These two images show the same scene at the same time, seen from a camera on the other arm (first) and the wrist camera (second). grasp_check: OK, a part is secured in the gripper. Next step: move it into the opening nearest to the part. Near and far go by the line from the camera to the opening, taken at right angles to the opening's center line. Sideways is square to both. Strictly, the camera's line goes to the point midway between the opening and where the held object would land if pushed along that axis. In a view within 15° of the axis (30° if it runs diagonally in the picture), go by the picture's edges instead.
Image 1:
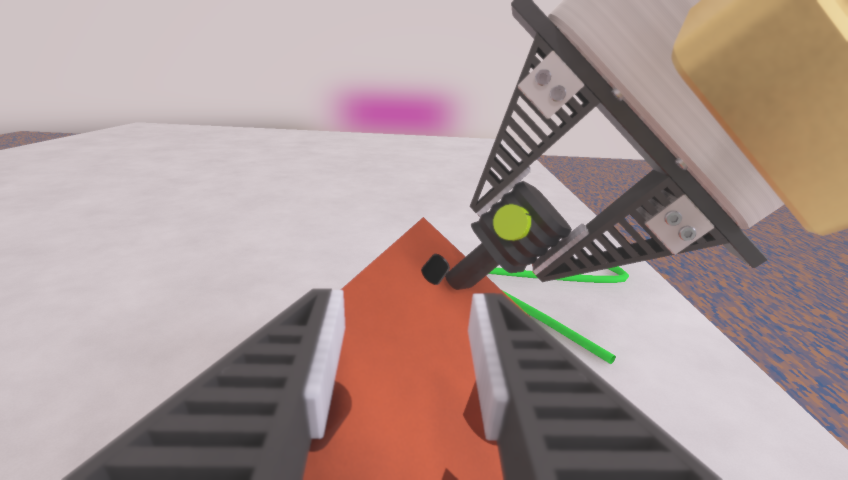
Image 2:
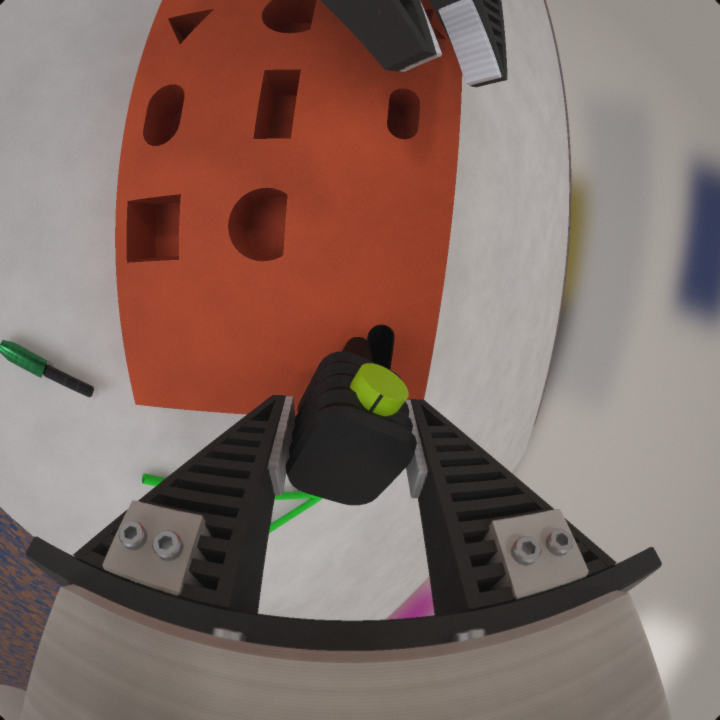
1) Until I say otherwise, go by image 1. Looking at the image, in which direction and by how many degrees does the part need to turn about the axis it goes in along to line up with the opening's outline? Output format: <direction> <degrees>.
counterclockwise 22.1

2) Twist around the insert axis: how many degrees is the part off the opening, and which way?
22.1°, clockwise

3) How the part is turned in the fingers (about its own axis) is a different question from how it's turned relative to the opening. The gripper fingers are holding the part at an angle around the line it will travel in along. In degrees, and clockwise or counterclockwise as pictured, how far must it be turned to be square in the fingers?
24.7 degrees, counterclockwise

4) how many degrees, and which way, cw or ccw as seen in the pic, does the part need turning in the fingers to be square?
24.7° ccw

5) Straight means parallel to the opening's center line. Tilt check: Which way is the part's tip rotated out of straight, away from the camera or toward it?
The tip is rotated 8.8° toward the camera.

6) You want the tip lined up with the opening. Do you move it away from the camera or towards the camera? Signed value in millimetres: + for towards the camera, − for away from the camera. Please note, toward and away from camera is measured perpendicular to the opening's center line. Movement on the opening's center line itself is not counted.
3.4

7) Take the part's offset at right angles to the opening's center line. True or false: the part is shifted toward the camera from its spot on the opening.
False

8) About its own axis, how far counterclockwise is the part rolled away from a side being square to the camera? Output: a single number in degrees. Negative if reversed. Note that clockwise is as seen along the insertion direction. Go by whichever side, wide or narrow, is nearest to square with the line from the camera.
-13.3

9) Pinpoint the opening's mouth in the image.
[436, 268]

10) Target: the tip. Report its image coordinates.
[458, 281]

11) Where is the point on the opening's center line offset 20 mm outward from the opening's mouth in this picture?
[463, 241]

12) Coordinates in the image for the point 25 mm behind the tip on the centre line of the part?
[498, 247]

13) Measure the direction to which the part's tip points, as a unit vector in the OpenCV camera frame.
[-0.68, 0.64, 0.36]

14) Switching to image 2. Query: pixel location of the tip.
[348, 361]

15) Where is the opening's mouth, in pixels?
[379, 355]

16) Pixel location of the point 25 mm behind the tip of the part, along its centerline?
[348, 401]

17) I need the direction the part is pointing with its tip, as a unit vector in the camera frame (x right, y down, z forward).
[-0.03, -0.50, 0.87]

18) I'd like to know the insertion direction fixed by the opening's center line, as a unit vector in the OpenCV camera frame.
[-0.11, -0.37, 0.92]

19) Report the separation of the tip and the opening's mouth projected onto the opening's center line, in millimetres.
2.0

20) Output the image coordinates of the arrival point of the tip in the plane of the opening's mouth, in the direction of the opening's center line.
[348, 359]

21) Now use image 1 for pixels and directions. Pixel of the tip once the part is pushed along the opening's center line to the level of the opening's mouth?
[455, 283]

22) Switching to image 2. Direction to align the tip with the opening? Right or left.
right

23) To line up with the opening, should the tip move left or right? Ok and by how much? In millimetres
11.8 mm right
